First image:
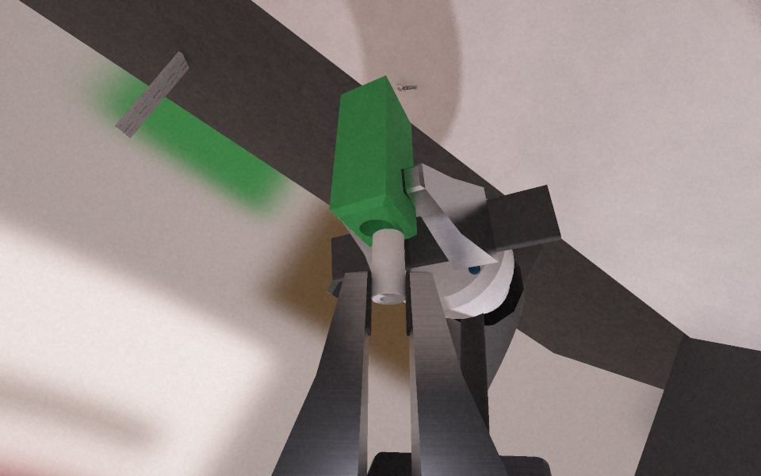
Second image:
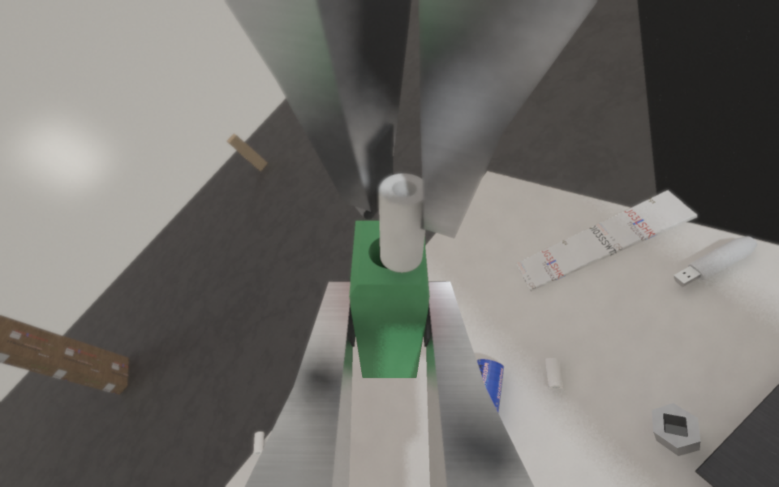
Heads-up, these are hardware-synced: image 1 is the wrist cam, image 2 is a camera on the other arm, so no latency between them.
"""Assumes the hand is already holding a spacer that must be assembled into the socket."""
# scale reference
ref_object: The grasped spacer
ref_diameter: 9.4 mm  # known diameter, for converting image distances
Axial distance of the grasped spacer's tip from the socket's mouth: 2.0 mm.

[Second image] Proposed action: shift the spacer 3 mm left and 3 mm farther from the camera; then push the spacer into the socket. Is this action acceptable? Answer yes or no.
Yes. It's already straight, so go ahead.
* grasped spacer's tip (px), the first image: [388, 236]
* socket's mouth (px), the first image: [376, 228]
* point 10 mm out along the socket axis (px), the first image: [376, 258]
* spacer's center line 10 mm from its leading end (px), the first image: [388, 267]
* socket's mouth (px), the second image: [390, 251]
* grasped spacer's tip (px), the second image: [401, 255]
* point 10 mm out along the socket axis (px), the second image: [390, 221]
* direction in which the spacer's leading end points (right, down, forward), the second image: [0.00, 0.66, 0.75]
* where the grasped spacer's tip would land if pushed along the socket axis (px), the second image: [401, 260]
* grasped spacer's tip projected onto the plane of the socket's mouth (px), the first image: [388, 231]
